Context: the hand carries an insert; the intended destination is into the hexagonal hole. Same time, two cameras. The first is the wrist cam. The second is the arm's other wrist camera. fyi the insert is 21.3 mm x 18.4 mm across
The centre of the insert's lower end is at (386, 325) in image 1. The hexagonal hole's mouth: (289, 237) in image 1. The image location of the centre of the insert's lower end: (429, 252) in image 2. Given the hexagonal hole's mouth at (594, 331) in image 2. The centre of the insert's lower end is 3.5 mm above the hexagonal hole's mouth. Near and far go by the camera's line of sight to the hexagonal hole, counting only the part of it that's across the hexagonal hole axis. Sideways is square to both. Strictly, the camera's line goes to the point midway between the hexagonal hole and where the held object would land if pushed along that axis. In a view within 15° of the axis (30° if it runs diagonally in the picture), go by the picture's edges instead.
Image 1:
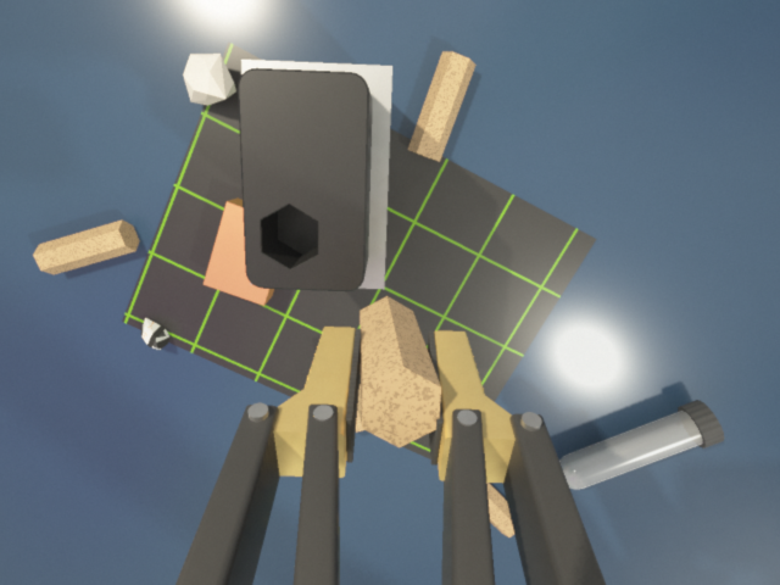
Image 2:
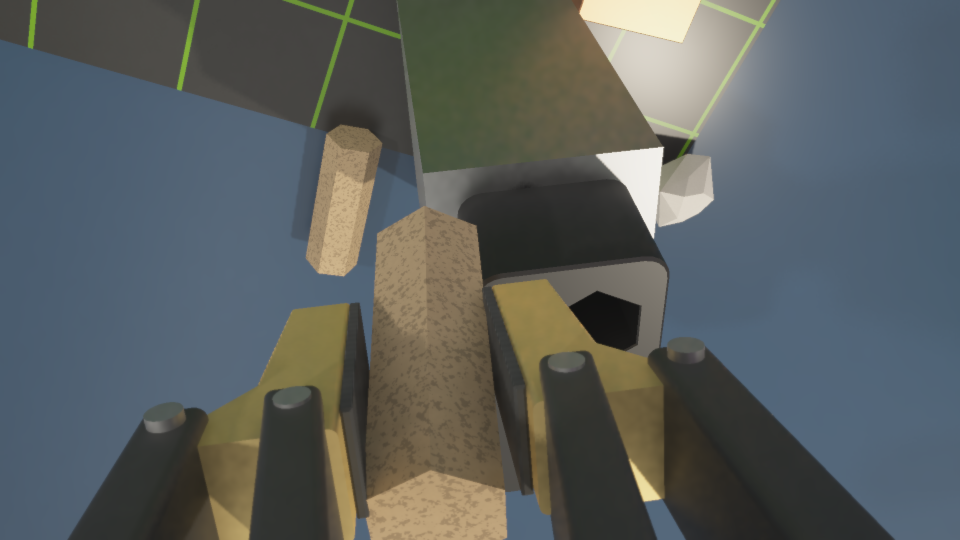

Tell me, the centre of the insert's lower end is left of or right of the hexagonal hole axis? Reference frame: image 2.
left
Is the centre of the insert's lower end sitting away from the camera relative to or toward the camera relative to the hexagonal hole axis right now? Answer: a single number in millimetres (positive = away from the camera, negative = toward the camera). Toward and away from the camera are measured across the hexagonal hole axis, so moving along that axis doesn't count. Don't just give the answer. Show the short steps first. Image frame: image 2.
Image 2: tip at (429, 252), hexagonal hole at (594, 331)
Image 1: tip at (386, 325), hexagonal hole at (289, 237)
Let g be the gap along the axis, d the offset away from image 2's camera, and s the offset to the right in image 2
s ≈ -28.3 mm
In image 2 it looks -24.3 mm out along the axis: 0.71 g + 0.7 d + 0.08 s = -24.3
In image 1 it looks 44.5 mm across the axis (down is positive): -0.86 d - 0.51 s = 44.5
Solving: g = 3.4 mm, d = -35.0 mm
So: -35.0
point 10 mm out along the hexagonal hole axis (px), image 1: (283, 242)
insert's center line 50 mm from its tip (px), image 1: (398, 390)
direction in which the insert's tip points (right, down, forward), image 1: [-0.07, -0.27, 0.96]
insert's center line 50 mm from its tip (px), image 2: (435, 465)
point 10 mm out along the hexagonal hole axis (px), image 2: (606, 363)
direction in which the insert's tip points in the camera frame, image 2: [-0.07, -0.62, 0.78]
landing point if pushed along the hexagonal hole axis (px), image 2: (427, 241)
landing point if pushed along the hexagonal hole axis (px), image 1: (386, 321)
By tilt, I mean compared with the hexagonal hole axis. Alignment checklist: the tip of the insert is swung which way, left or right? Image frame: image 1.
left
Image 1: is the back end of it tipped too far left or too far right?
right
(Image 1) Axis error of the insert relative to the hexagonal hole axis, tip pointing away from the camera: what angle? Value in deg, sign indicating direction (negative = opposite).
2
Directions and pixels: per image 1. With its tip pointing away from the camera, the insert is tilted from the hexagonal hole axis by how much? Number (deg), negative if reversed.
2
